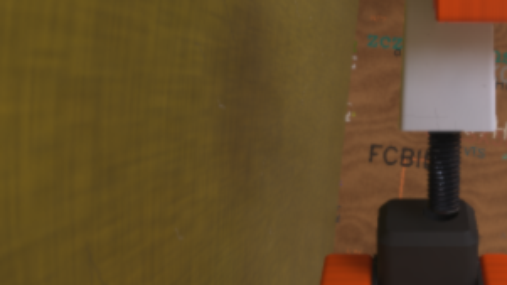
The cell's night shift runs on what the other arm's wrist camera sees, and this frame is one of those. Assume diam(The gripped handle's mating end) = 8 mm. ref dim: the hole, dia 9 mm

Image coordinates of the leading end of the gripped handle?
(443, 208)

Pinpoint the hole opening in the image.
(440, 212)

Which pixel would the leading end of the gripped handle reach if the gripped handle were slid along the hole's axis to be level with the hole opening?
(442, 218)

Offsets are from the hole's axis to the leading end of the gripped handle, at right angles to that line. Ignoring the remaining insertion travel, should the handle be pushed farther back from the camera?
Yes.

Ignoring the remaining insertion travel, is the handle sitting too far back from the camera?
No.

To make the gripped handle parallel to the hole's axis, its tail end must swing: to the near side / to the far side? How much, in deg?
Near side, 7.9°

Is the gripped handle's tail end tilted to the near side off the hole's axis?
No

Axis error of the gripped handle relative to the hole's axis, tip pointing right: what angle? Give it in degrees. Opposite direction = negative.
0.7

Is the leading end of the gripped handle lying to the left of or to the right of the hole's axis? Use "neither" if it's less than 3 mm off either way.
neither
